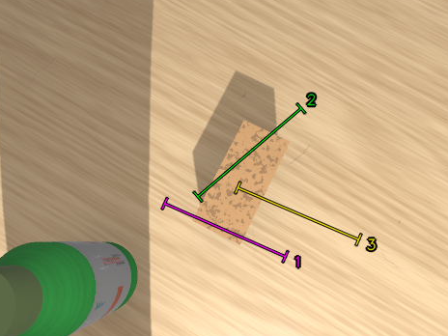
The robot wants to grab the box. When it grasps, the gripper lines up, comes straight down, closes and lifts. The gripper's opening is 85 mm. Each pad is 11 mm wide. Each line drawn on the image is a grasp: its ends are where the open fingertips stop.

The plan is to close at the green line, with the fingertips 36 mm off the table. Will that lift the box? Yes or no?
No
